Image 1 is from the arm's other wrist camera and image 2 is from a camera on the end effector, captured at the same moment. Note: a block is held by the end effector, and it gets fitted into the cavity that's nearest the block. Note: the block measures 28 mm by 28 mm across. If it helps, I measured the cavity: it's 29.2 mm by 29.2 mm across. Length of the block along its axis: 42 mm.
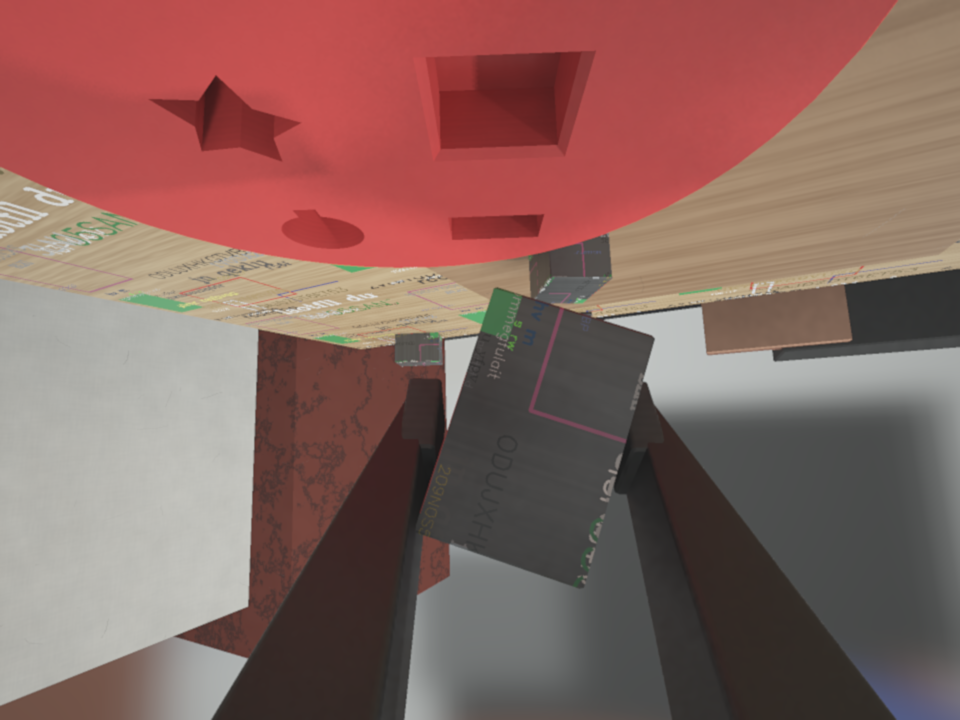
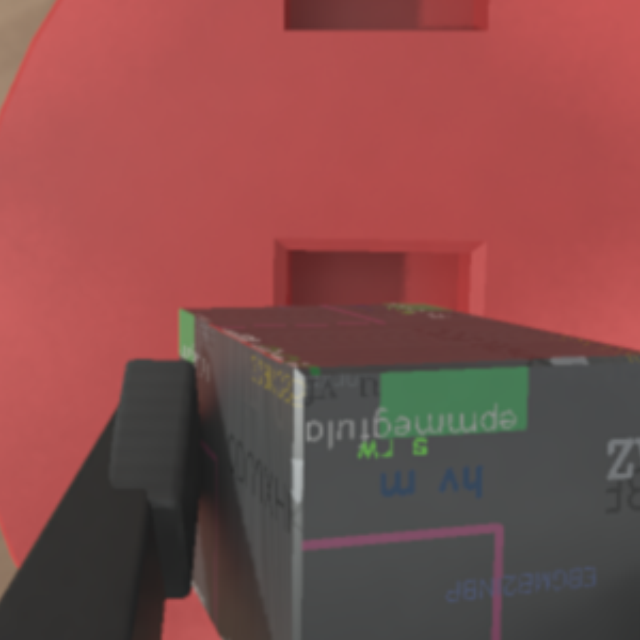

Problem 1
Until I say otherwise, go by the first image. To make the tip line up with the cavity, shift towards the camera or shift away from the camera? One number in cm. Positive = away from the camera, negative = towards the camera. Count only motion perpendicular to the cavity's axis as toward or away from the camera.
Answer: 0.11
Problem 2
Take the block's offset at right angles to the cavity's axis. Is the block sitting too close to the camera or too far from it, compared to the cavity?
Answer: Too close
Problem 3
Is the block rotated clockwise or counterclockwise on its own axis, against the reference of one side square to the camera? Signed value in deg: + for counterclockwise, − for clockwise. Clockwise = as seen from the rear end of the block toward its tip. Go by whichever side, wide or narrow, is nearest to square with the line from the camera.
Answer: -5
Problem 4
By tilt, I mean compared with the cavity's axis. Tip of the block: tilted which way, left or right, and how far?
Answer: 20° to the right
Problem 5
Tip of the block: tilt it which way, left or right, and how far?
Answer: 20° to the left
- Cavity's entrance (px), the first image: (501, 115)
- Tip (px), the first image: (561, 326)
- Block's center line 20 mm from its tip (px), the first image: (531, 423)
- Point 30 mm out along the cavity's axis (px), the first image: (507, 247)
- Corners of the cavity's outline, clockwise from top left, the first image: (425, 65), (582, 59), (558, 152), (440, 156)
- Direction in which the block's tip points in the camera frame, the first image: [0.31, -0.95, 0.10]
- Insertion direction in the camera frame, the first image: [-0.03, -0.99, 0.14]
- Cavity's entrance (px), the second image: (376, 343)
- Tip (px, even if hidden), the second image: (302, 429)
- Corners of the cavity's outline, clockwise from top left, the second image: (286, 250), (473, 253), (465, 436), (283, 430)
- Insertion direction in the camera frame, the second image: [0.06, -0.14, 0.99]
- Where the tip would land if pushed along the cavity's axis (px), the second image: (314, 356)
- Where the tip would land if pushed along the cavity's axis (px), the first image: (548, 106)
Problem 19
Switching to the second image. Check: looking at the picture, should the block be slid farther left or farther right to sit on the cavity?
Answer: Farther right
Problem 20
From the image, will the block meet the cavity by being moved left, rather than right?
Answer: No
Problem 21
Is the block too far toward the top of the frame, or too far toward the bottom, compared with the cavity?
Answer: Too far toward the bottom
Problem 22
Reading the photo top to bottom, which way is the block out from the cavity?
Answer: Toward the bottom
